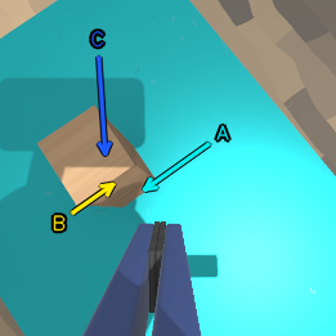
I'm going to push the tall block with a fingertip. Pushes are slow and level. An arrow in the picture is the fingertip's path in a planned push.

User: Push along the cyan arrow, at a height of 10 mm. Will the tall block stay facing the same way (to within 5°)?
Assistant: No
